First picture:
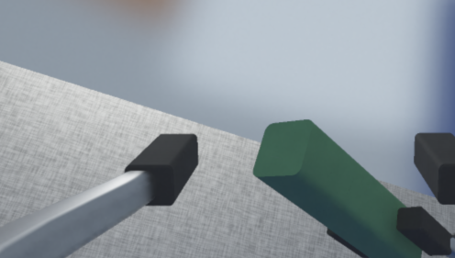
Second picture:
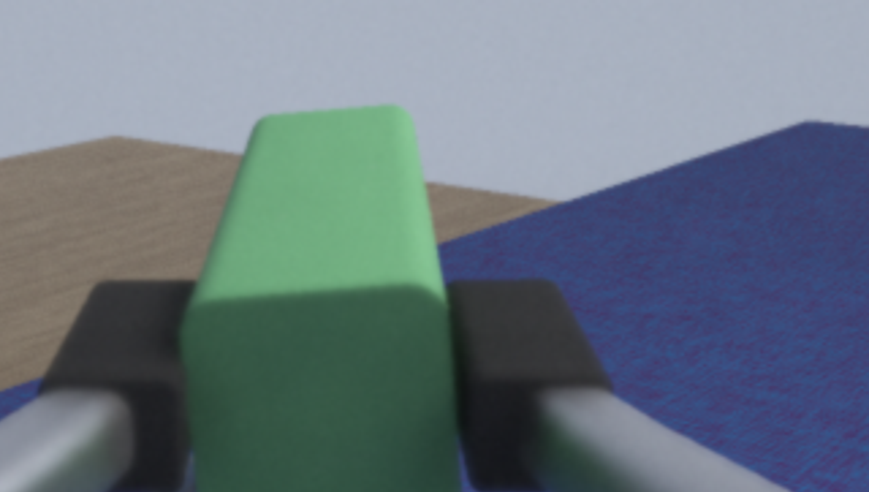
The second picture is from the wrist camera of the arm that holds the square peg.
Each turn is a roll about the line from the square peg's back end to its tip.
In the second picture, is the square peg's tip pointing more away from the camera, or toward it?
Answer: away

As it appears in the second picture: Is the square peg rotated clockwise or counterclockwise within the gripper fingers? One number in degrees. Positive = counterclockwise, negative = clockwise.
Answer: 4.9

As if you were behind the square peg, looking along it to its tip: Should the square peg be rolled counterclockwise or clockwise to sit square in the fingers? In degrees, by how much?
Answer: clockwise, 4.9°
